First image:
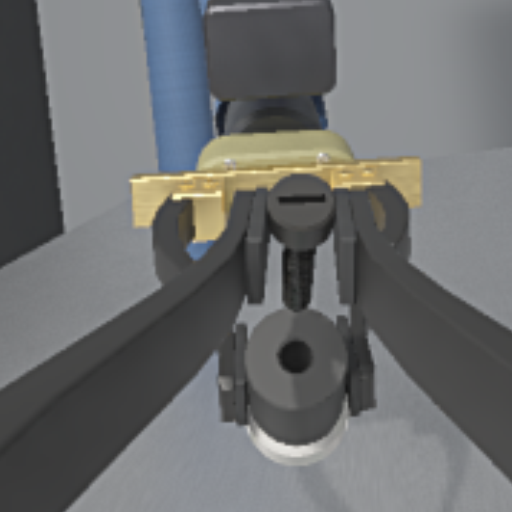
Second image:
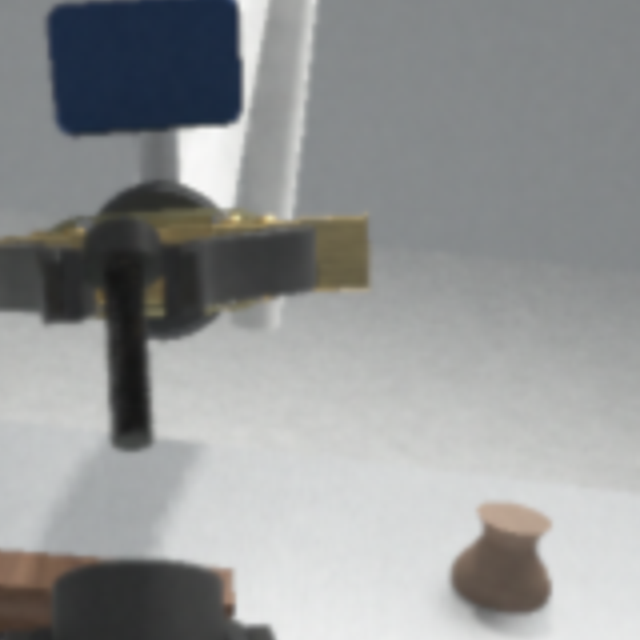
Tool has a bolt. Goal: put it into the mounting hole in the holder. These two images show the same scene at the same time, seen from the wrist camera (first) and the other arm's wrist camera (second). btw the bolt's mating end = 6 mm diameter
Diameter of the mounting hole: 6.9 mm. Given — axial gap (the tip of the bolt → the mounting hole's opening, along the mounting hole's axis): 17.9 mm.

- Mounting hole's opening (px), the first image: (296, 355)
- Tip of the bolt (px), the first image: (296, 298)
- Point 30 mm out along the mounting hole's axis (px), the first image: (295, 280)
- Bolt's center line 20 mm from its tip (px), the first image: (299, 241)
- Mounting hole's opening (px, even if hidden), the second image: (138, 582)
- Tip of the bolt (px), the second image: (132, 443)
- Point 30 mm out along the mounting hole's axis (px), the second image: (134, 372)
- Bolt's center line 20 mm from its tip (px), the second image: (125, 312)
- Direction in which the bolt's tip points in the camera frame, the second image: [0.06, 0.90, -0.43]
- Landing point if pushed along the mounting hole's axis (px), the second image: (134, 575)
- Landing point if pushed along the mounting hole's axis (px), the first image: (296, 340)
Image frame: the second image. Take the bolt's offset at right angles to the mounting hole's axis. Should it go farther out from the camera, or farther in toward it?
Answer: Farther out from the camera, 3 mm.
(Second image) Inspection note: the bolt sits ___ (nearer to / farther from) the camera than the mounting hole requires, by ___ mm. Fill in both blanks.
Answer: Nearer to, 3 mm
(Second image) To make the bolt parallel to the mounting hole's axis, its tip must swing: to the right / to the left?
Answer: Left
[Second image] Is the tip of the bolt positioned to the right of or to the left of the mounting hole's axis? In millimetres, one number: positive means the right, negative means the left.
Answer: 0
